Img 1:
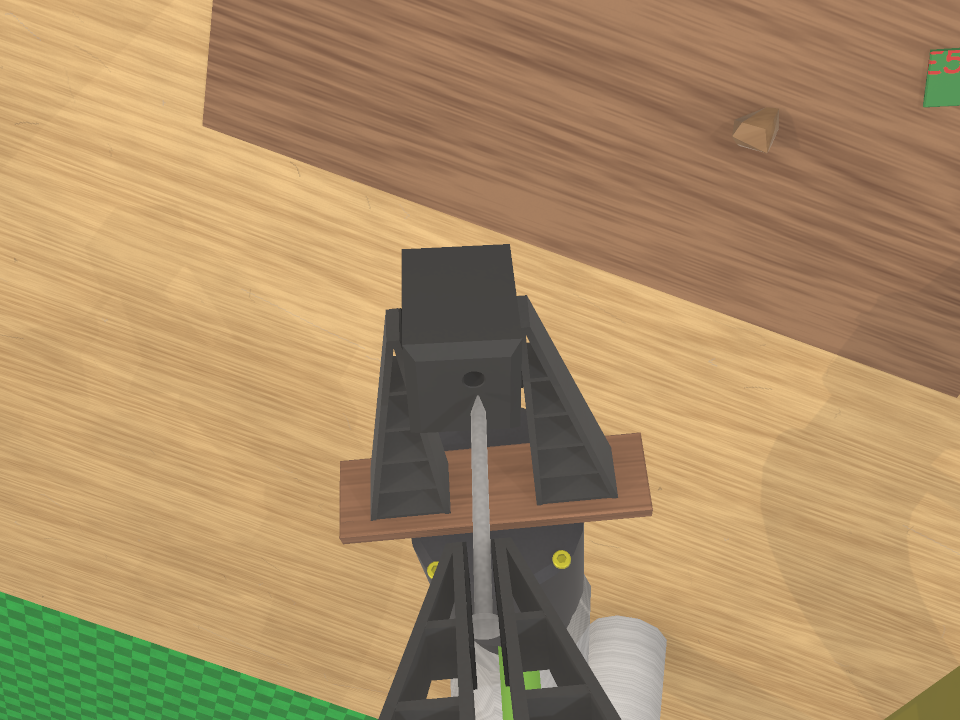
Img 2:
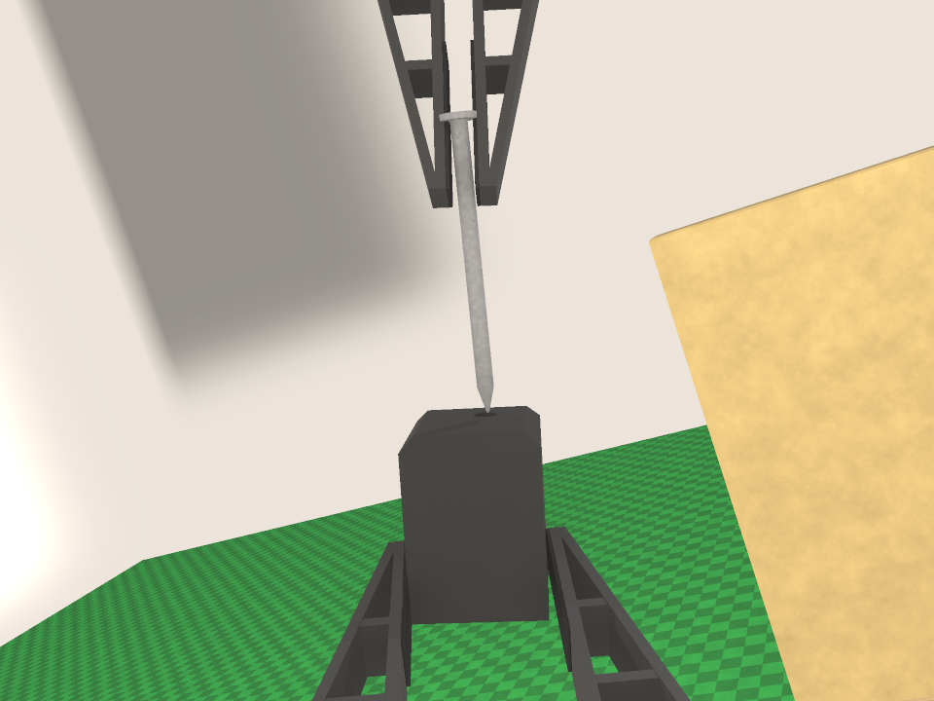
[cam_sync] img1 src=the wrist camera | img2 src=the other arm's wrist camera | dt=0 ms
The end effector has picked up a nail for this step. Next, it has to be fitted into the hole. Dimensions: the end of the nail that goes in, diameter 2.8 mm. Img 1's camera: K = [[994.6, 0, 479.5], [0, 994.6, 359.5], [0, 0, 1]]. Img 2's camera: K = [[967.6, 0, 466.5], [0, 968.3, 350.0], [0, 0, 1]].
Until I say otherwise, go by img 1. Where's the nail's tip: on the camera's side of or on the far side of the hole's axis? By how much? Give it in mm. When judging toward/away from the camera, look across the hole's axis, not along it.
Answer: far side, 3 mm

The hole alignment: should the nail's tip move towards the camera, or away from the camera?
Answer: towards
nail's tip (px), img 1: (477, 396)
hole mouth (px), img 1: (473, 379)
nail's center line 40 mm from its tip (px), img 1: (482, 585)
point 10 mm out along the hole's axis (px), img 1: (477, 421)
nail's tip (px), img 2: (488, 412)
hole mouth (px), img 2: (485, 414)
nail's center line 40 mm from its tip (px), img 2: (462, 162)
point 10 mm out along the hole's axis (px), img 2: (481, 354)
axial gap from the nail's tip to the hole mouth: 1 mm
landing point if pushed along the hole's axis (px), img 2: (488, 418)
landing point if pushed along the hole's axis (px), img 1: (477, 392)
